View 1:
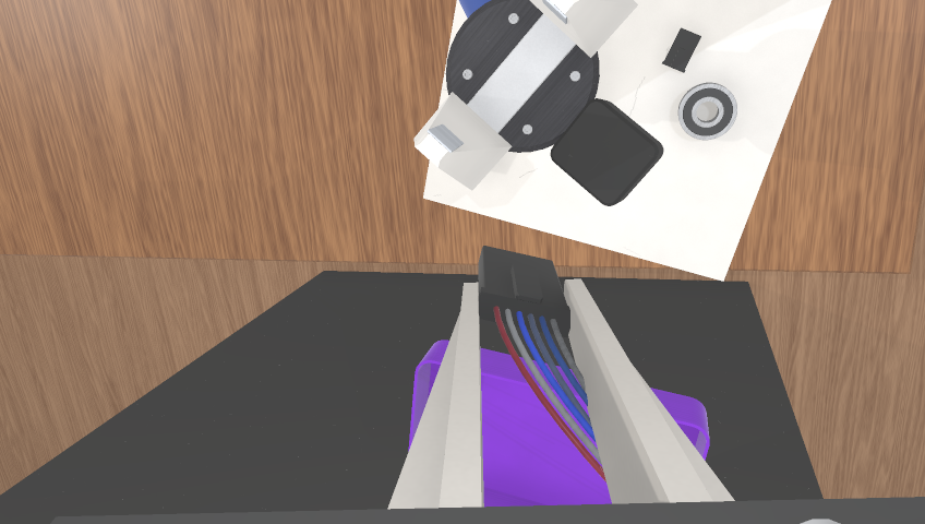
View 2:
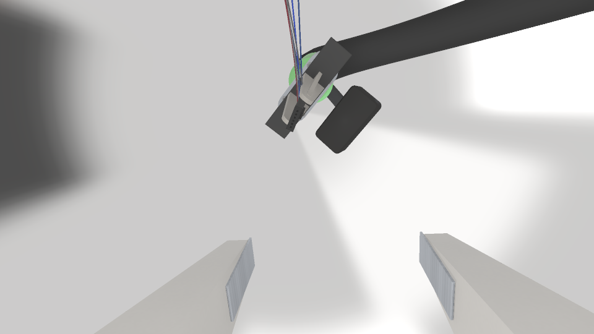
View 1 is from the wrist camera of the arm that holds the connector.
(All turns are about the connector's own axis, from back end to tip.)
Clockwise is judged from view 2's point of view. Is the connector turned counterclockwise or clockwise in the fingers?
counterclockwise

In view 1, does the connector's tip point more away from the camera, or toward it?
away
